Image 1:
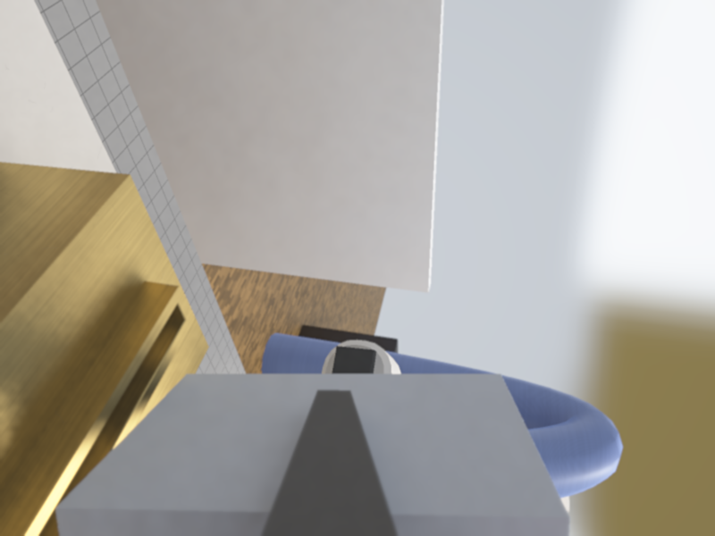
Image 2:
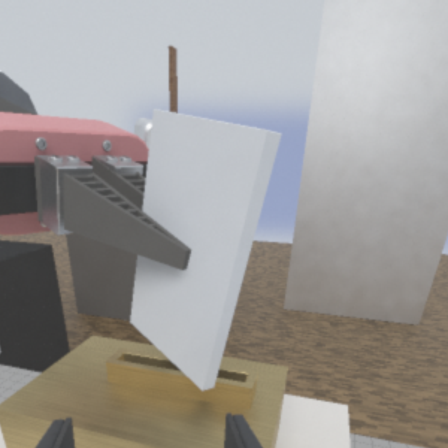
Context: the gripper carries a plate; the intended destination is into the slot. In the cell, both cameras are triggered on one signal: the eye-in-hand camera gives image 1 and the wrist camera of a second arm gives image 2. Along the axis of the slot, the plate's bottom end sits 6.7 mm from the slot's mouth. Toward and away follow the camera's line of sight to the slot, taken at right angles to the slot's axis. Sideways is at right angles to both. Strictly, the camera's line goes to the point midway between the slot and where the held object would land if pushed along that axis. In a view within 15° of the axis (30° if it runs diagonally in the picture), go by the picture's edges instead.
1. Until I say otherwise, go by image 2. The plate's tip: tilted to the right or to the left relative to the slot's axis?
left
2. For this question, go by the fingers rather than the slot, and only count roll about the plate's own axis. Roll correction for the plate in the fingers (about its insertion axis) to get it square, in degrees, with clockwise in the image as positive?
-10.1°
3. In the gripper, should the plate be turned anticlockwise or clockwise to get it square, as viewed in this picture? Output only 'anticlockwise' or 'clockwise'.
anticlockwise
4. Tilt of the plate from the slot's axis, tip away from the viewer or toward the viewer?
away
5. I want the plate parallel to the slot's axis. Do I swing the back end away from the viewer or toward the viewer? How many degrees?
away, 3.8°
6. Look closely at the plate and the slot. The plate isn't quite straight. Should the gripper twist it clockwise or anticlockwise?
anticlockwise
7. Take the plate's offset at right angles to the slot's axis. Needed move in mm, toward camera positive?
1.9 mm
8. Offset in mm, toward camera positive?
-1.9 mm
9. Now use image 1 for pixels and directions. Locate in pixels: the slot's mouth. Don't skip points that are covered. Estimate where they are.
(125, 408)
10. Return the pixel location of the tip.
(137, 436)
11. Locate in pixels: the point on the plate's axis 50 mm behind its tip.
(345, 438)
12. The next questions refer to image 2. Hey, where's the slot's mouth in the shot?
(180, 366)
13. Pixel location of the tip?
(167, 351)
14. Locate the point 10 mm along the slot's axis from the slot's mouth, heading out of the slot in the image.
(180, 347)
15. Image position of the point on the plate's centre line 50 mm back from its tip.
(186, 243)
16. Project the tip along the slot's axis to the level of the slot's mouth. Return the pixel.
(168, 364)
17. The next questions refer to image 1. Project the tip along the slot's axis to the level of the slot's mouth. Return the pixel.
(112, 431)
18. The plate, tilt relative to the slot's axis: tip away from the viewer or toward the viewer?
toward
